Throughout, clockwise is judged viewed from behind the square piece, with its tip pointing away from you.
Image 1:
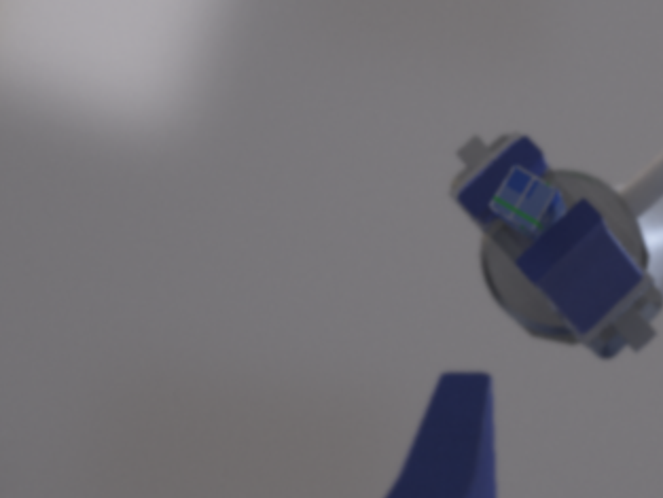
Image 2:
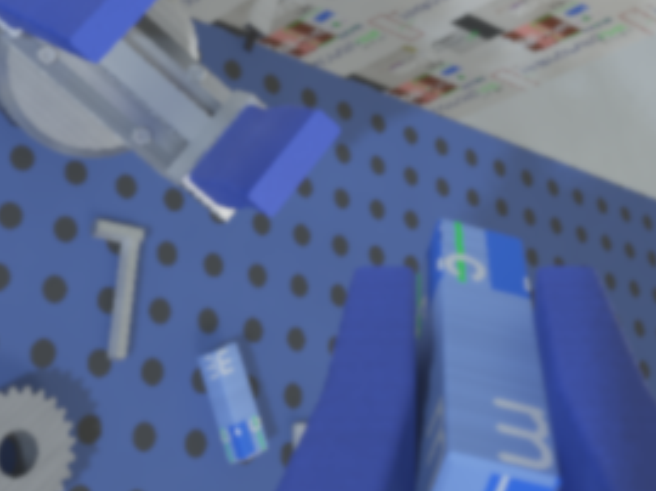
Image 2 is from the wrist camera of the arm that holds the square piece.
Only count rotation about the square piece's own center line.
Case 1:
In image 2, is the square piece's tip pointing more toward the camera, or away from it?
away

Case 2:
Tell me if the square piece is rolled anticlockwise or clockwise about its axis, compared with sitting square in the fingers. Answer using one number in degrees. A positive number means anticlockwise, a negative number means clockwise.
-17
